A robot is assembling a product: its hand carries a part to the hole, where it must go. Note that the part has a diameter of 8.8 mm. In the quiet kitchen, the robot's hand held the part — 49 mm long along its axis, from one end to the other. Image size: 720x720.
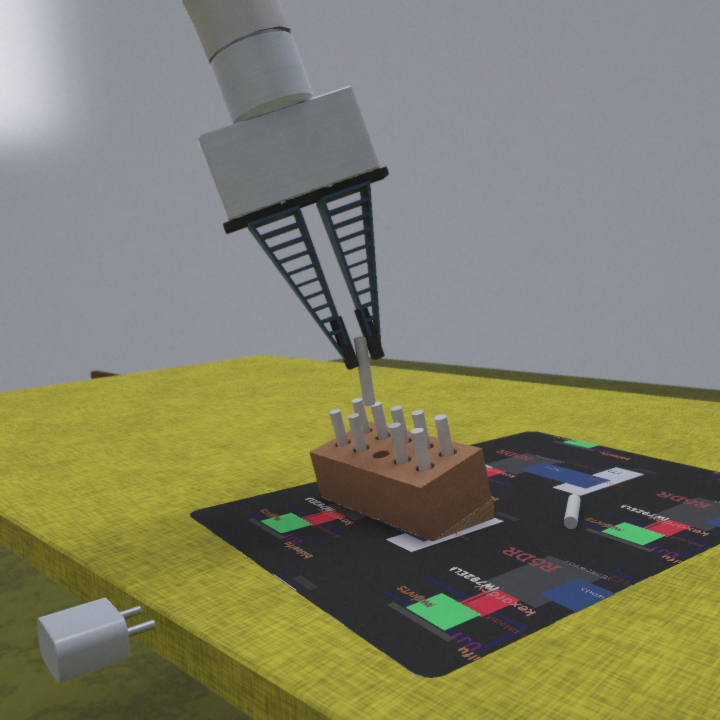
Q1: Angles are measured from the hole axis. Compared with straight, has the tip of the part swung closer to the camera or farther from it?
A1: closer
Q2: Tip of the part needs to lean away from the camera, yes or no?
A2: Yes
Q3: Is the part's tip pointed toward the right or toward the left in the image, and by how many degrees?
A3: Toward the left, 5°
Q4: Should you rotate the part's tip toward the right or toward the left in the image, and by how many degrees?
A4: Toward the right, 5°
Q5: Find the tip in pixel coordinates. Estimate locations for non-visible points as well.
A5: (369, 404)
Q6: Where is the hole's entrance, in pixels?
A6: (381, 453)
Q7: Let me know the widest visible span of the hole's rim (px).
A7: 17
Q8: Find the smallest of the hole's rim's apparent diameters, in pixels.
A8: 7
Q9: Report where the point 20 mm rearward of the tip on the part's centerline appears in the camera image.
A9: (365, 377)
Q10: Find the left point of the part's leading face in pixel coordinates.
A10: (364, 405)
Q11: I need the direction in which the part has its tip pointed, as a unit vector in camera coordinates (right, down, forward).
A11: [0.14, 0.97, 0.19]
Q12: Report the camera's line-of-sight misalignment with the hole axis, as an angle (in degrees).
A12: 66
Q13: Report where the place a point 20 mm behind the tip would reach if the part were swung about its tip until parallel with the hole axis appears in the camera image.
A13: (363, 378)
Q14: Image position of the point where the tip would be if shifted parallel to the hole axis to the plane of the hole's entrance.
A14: (381, 454)
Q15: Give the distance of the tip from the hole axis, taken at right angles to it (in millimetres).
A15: 1
